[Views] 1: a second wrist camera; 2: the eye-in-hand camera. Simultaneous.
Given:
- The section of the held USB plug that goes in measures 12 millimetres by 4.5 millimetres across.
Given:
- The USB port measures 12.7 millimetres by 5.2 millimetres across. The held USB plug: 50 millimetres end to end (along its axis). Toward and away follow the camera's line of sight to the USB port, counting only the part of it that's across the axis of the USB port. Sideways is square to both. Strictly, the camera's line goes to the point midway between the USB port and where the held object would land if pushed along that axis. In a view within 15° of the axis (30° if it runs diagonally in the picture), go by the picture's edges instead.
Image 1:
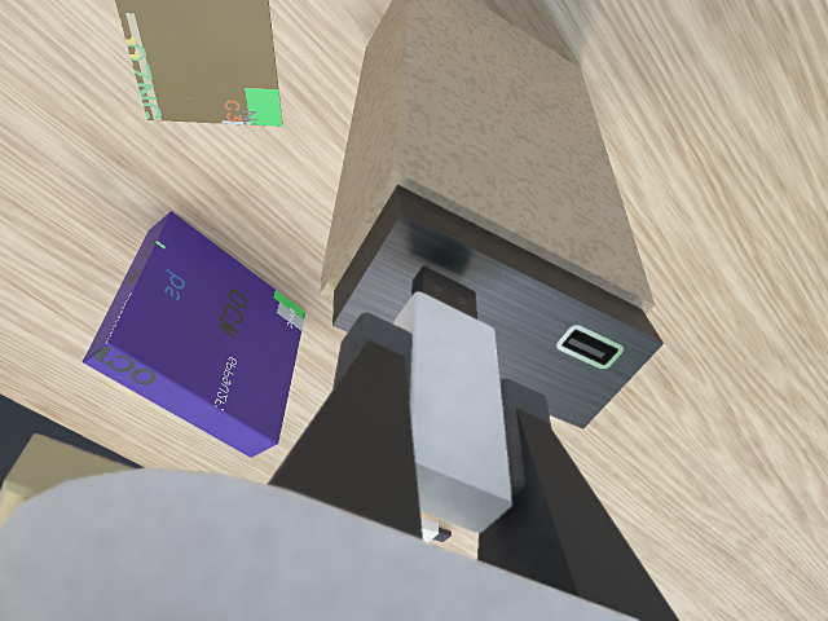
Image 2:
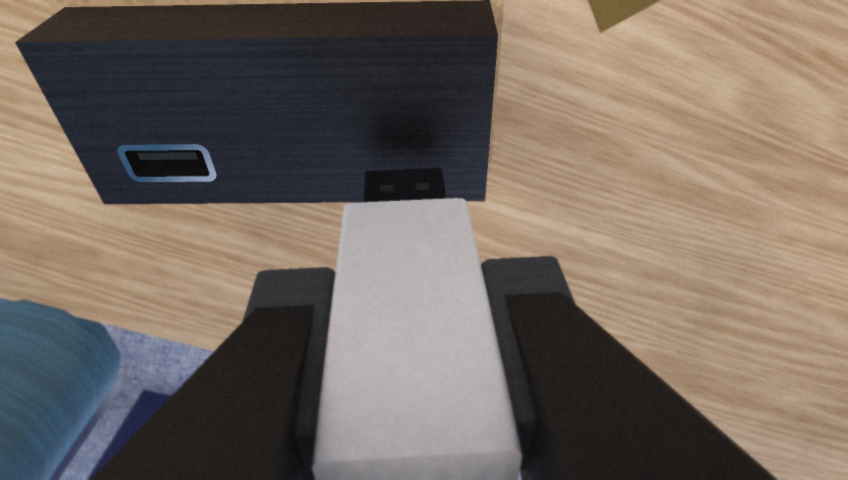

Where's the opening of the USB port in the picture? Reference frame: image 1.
(590, 347)

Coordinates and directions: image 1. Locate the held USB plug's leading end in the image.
(444, 285)

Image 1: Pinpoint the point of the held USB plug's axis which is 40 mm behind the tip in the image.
(445, 444)

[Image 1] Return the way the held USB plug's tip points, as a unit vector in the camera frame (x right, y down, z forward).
[0.03, -0.61, 0.79]

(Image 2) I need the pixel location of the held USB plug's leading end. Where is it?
(404, 181)

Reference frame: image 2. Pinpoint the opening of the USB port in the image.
(167, 163)

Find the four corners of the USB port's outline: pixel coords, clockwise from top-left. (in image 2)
(123, 150), (201, 149), (210, 176), (135, 176)

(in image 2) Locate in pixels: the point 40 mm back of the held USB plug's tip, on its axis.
(414, 389)

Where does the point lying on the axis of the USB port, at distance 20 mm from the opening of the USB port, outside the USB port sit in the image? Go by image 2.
(115, 247)

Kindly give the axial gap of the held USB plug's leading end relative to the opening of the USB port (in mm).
4.4 mm

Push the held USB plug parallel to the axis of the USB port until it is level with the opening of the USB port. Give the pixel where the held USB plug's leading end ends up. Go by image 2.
(405, 164)

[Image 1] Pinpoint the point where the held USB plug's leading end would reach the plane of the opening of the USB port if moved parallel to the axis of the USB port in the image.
(441, 274)

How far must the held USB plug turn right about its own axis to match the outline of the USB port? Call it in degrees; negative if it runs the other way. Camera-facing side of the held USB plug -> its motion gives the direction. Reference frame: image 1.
0

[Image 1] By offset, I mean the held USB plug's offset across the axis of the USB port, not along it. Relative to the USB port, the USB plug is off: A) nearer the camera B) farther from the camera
A

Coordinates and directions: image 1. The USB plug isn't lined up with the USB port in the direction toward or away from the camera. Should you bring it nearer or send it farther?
Farther

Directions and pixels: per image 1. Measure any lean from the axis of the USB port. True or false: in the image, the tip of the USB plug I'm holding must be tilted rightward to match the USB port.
False

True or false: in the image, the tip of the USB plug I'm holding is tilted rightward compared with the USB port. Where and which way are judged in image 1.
True

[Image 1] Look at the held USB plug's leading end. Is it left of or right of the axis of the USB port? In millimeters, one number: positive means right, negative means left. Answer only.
-23.6

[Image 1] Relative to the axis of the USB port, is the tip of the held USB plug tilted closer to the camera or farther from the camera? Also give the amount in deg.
Closer, 1 degree

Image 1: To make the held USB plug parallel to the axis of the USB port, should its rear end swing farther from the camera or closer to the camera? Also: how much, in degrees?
Closer, 1 degree

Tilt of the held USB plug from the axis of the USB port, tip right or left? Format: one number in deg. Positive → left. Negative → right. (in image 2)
1
